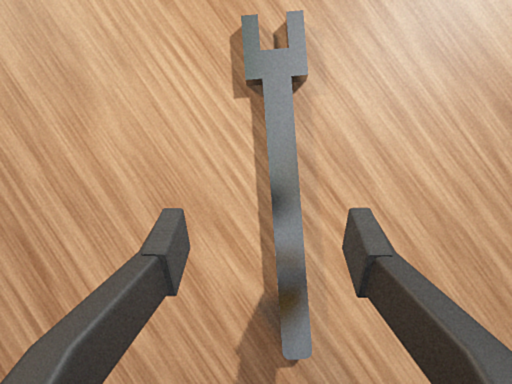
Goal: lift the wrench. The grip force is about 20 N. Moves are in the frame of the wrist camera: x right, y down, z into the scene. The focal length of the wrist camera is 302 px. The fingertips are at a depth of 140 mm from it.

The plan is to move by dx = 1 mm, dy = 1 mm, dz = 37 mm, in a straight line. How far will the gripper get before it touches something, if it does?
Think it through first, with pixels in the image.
Path of the gripper's tip: [265, 229] to [265, 223]
Height above the table: 38 mm to 0 mm
After 32 mm, a finger hits the table at [342, 240].
Answer: About 32 mm

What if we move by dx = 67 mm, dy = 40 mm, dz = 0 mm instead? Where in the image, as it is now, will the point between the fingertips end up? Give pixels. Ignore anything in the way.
[410, 314]
